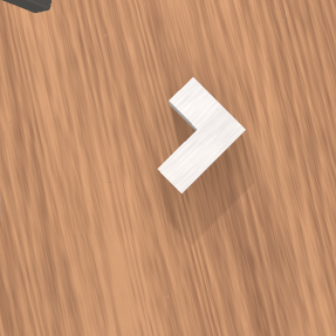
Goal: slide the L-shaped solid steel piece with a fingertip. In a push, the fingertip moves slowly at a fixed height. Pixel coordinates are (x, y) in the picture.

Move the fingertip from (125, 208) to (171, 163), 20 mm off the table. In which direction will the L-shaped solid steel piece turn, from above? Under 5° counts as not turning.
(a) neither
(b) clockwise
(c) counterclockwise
a
